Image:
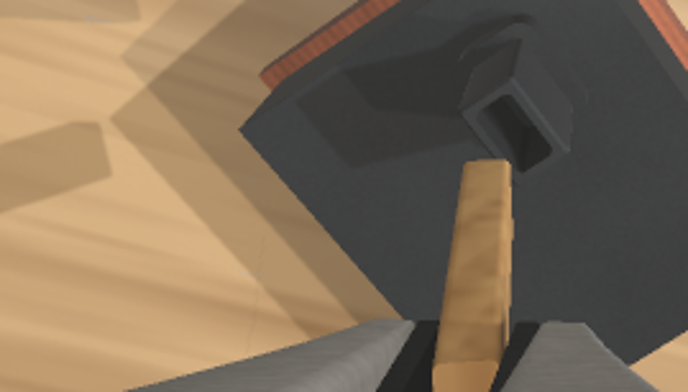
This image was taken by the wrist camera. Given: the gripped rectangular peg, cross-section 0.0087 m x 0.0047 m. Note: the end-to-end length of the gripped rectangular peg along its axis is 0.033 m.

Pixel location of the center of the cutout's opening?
(514, 133)
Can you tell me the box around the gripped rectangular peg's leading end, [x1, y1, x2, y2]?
[462, 159, 512, 238]
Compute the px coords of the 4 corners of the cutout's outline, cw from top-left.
(472, 115), (508, 91), (555, 152), (519, 175)
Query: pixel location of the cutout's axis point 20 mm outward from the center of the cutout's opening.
(497, 216)
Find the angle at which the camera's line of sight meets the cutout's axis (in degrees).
23
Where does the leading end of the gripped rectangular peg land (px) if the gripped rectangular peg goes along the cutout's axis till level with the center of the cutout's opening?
(499, 151)
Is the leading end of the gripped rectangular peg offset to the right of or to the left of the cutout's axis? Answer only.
Left
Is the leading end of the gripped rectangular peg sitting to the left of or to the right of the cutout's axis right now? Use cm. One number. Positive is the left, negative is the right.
0.12
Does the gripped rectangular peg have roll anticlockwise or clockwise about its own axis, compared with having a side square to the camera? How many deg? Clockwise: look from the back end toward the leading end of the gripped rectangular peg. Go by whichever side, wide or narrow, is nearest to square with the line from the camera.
7° anticlockwise
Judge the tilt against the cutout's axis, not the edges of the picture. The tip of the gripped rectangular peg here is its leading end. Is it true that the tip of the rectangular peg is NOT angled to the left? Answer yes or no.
no
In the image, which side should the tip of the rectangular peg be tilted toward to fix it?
Right
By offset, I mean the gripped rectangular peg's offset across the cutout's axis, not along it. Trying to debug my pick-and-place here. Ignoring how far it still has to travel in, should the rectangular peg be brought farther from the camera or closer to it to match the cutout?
Closer
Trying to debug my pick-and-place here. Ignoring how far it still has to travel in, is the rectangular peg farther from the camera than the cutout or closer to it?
Farther
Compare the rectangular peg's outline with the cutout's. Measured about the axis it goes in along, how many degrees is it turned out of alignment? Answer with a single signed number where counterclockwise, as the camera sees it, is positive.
-34 degrees
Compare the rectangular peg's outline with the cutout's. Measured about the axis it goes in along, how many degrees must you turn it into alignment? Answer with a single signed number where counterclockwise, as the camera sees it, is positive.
+34 degrees
